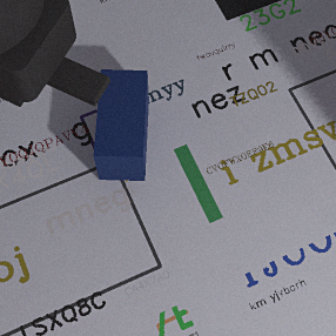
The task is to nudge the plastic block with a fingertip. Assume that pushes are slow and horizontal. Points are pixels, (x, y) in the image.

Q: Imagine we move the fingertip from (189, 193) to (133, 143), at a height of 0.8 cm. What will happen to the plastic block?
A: It slides, and turns clockwise by about 40° (seen from above).
